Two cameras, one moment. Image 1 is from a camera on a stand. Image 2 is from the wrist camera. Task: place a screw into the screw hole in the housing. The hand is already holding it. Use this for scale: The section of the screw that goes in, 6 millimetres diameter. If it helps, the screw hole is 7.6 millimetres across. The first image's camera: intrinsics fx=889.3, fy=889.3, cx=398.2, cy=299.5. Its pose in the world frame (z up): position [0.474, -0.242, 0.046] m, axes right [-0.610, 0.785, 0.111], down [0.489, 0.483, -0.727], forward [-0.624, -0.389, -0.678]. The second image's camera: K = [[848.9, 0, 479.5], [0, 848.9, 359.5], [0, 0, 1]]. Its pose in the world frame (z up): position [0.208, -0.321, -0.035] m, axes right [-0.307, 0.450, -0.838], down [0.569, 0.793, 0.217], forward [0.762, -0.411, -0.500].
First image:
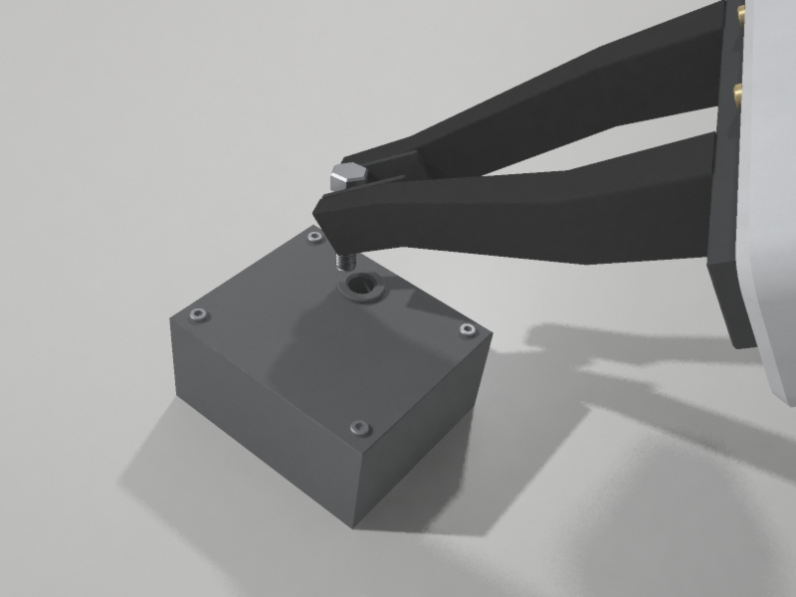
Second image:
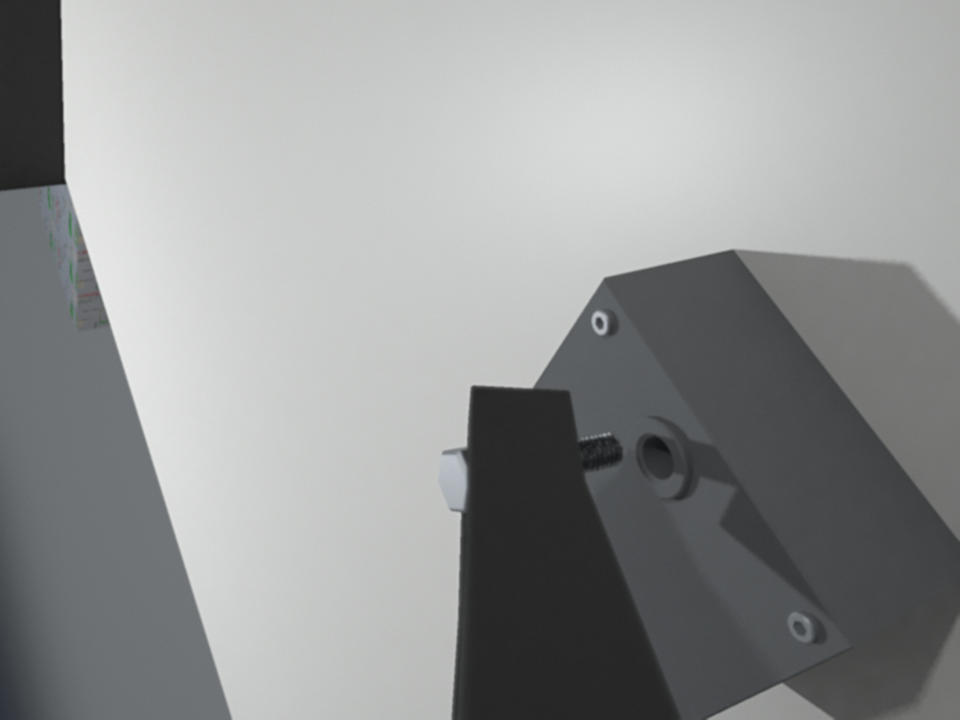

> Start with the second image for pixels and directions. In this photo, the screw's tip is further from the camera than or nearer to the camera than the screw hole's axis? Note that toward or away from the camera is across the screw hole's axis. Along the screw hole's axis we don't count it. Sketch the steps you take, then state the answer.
The second image: tip at [613, 449], screw hole at [654, 459]
The first image: tip at [345, 266], screw hole at [361, 283]
Let g be the gap along the axis, d the offset away from the second image's camera, and s the offset downward in the second image
s ≈ -3.9 mm
In the second image it looks 5.8 mm out along the axis: 0.78 g + 0.63 d + 0.01 s = 5.8
In the first image it looks 4.3 mm out along the axis: 0.74 g - 0.4 d - 0.53 s = 4.3
Solving: g = 4.8 mm, d = 3.3 mm
Answer: Further
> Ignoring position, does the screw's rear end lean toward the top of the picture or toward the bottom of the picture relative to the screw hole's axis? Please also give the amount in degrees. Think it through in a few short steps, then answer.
Tip at [613, 449]
30 mm back along its center line: [458, 480]
If it were straight, that would be at [462, 503]
The difference has a component of 22.5 px toward the top of the picture
At about 6.68 px/mm, that's 22.5 / 6.68 = 3.4 mm
Its rear end leans asin(3.4 / 30) = 7° that way, so its tip points toward the bottom of the picture
Answer: Up, 7 degrees
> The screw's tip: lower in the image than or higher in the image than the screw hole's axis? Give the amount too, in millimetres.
Higher, 3.9 mm
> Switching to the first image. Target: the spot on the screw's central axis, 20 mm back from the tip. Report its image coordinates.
[348, 206]
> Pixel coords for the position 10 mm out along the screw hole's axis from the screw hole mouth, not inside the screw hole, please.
[364, 257]
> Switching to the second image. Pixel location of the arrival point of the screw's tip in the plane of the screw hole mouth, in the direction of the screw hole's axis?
[634, 442]
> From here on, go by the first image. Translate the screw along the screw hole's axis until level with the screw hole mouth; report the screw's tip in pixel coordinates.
[344, 278]
